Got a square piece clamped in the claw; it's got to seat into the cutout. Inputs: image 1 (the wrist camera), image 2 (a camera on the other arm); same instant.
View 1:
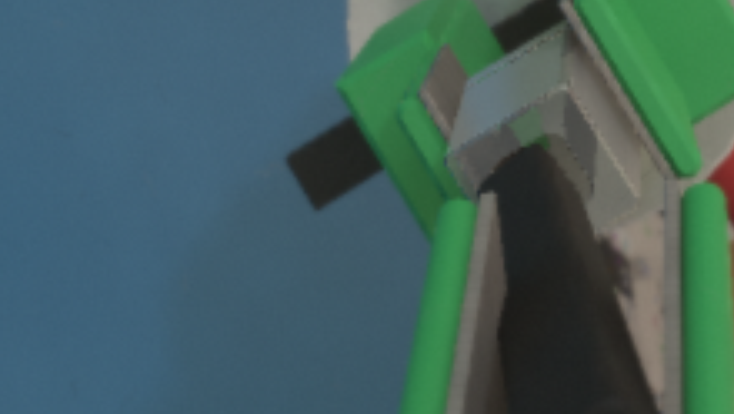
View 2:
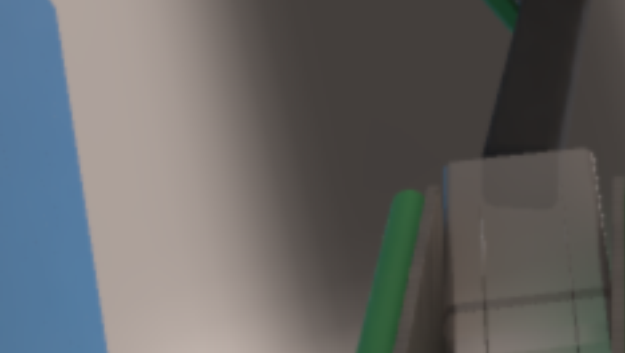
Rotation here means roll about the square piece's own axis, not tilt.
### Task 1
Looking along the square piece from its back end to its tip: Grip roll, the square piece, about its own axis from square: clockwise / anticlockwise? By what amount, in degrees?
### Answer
anticlockwise, 32 degrees
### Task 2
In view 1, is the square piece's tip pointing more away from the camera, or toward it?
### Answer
away
